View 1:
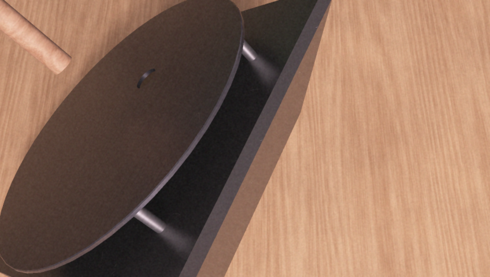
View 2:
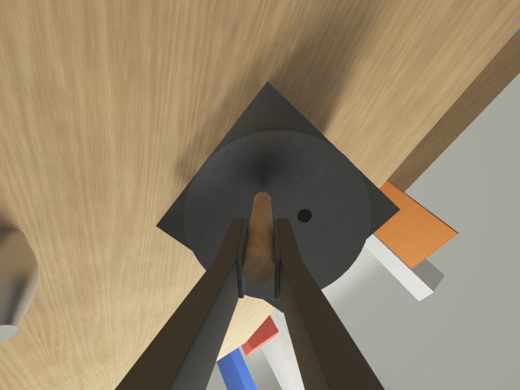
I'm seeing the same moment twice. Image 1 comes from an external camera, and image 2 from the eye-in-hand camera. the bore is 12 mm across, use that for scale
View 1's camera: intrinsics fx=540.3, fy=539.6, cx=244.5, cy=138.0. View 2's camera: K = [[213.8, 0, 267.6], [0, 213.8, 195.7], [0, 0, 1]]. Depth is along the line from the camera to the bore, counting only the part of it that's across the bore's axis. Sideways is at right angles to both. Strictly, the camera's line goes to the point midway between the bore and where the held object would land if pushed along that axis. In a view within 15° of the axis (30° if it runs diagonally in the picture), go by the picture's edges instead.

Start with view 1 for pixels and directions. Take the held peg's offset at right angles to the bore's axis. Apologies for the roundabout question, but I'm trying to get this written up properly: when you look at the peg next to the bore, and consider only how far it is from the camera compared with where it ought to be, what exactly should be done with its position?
Move it closer to the camera
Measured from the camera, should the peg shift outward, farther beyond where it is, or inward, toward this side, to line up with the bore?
Inward
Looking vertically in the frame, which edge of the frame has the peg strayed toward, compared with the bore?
The bottom edge
